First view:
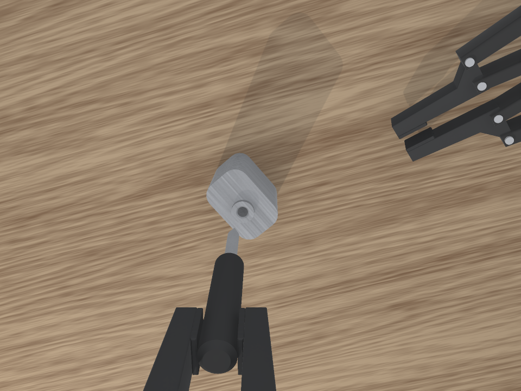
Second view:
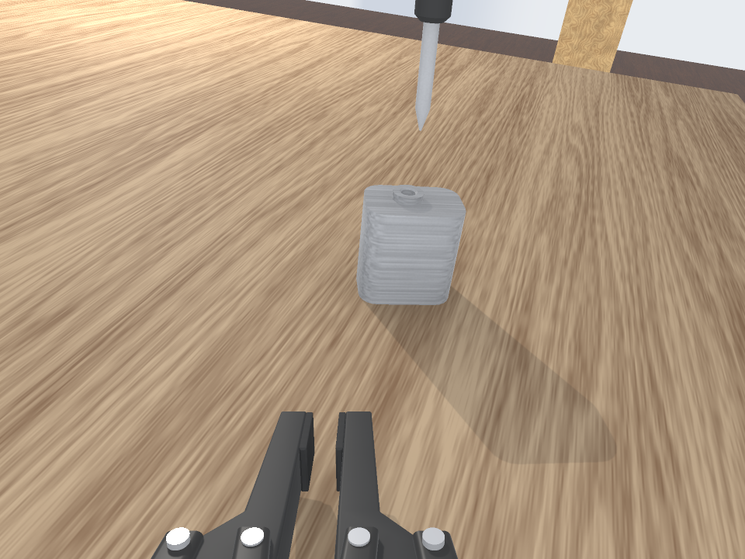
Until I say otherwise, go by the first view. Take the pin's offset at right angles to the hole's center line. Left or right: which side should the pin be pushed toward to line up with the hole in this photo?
right
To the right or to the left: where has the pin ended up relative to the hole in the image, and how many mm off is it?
To the left, 2.8 mm
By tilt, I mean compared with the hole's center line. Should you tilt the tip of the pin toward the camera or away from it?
away
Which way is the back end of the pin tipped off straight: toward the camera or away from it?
The back end is tipped away from the camera.
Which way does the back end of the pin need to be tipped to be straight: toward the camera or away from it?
The back end needs to be tipped toward the camera.
